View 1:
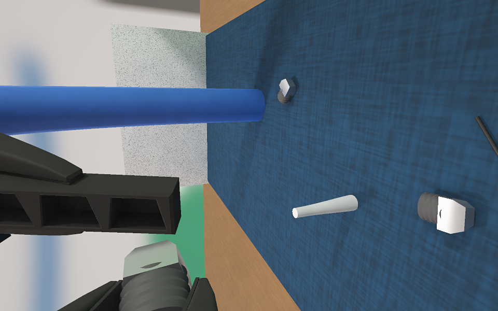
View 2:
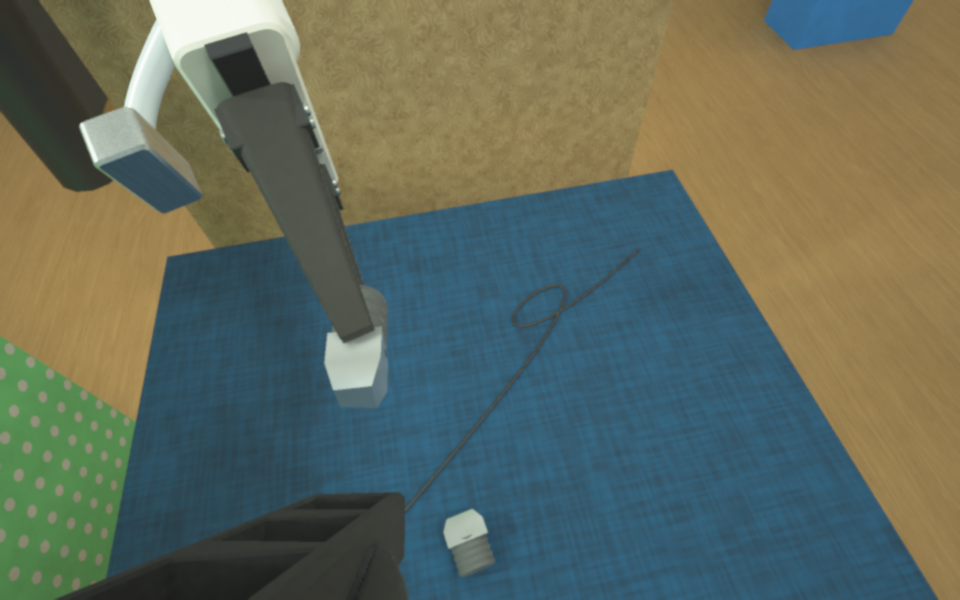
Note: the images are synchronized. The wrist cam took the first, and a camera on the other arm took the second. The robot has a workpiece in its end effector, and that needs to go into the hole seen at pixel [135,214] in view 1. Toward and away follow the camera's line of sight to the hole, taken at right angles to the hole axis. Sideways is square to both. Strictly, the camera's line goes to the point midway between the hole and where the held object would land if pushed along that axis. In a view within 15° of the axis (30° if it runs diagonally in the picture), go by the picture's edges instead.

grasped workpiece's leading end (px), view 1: (153, 253)
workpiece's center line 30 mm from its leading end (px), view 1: (156, 303)
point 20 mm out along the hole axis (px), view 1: (123, 237)
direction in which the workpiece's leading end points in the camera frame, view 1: [-0.34, -0.38, 0.86]
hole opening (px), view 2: (340, 501)
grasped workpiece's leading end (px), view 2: (355, 398)
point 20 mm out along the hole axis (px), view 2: (343, 434)
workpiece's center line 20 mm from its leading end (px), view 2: (358, 348)
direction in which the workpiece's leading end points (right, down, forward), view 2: [0.07, 0.84, -0.53]
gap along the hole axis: 32.4 mm
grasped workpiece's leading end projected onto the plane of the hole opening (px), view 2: (352, 493)
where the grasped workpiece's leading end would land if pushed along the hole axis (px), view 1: (169, 214)

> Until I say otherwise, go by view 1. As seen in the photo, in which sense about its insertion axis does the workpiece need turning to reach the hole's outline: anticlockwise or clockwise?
clockwise

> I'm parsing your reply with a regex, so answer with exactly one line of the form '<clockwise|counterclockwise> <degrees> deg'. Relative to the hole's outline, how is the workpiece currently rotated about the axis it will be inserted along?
counterclockwise 5 deg

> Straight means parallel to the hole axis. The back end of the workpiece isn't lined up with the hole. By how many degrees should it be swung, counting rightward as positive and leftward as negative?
-16°

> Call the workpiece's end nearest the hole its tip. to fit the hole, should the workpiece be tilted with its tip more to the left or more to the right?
right

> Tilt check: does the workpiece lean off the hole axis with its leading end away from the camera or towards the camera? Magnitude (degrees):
away, 10°

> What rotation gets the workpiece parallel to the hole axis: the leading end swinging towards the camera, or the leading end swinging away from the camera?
towards

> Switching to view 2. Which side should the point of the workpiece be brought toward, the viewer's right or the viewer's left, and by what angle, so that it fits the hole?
The viewer's right, 2°

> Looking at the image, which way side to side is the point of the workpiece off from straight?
Left
